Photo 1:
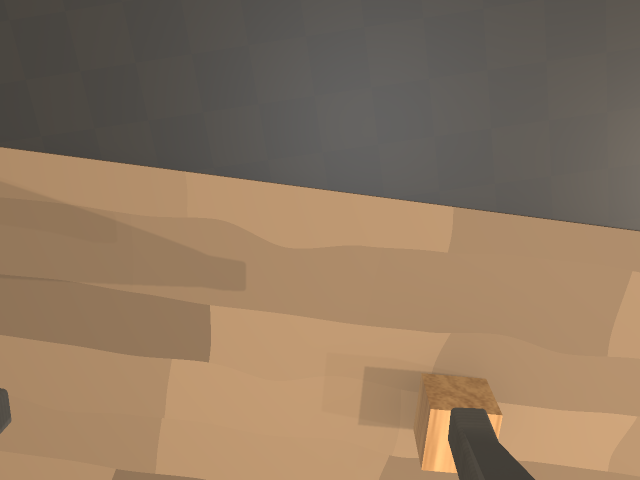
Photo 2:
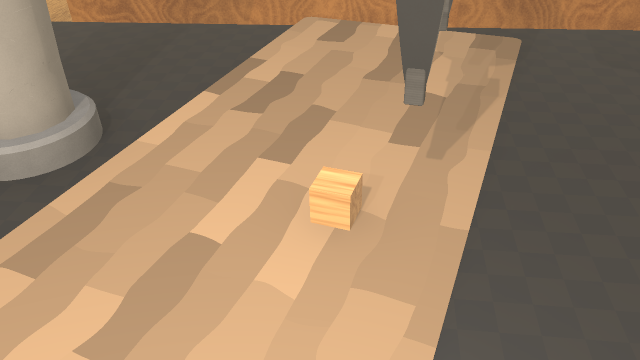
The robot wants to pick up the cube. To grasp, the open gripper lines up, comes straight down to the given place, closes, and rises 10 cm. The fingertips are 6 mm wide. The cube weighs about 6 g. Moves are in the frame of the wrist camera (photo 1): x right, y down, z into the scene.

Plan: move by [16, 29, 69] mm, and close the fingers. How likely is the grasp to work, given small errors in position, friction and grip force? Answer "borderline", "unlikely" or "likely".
unlikely
